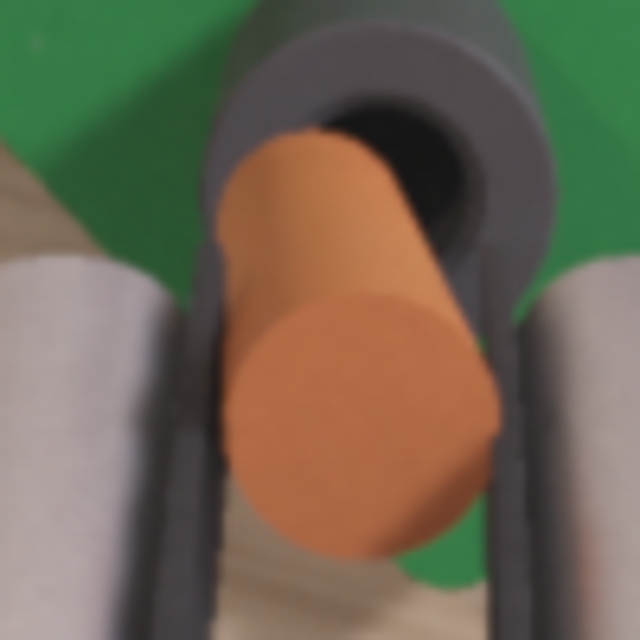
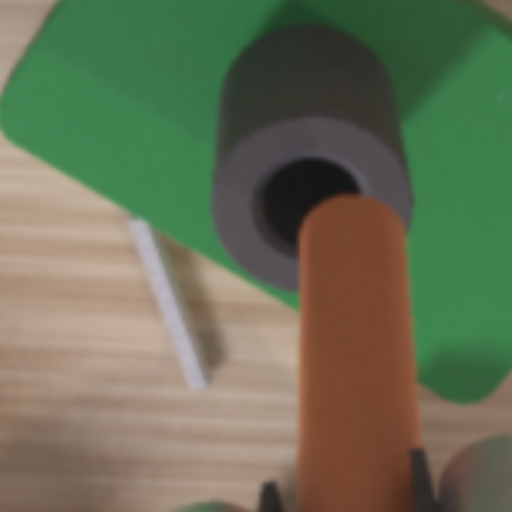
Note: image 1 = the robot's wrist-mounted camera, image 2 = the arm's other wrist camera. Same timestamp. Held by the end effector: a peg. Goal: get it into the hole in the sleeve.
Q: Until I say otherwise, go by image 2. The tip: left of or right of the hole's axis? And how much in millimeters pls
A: 4.3 mm right
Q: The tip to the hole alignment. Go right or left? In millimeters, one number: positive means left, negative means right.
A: 4.3
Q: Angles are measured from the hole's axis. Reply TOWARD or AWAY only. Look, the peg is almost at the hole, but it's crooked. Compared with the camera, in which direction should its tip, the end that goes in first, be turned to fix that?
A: AWAY
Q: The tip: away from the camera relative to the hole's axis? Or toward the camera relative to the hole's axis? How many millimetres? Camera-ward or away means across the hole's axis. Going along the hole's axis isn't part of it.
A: 0.2 mm toward
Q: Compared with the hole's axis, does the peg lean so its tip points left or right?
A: right
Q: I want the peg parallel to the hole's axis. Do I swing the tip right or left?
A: left
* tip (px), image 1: (311, 224)
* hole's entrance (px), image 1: (378, 198)
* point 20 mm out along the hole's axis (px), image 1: (380, 277)
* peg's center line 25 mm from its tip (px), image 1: (327, 287)
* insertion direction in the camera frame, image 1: [-0.02, -0.30, 0.95]
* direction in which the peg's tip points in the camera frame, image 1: [-0.07, -0.19, 0.98]
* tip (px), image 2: (352, 238)
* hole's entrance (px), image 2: (312, 207)
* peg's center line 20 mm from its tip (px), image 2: (356, 347)
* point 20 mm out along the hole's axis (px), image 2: (316, 289)
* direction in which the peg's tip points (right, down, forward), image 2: [-0.01, -0.64, 0.77]
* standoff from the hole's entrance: 9.2 mm
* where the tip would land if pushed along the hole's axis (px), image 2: (349, 203)
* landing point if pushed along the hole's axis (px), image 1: (313, 190)
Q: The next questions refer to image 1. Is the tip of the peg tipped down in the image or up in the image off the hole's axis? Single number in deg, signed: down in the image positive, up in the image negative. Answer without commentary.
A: 6
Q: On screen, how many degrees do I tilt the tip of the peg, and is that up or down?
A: 6°, up
